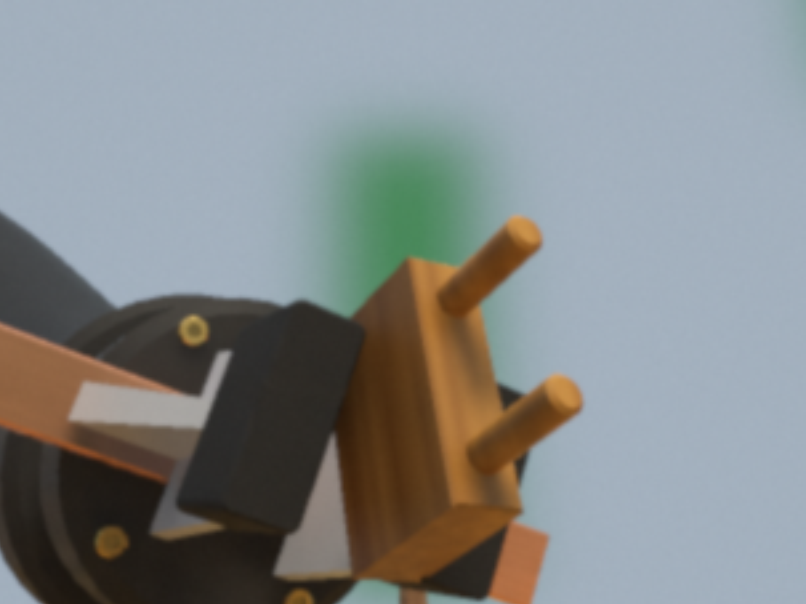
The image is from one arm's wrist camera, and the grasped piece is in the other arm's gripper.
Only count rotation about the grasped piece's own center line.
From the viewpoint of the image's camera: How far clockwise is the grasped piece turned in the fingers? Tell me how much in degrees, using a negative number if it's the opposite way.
-17.0
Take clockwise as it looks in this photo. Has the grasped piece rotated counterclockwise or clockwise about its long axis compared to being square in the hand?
Counterclockwise
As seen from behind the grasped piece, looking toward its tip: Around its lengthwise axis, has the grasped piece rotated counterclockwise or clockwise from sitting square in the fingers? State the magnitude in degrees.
Clockwise, 17.0°
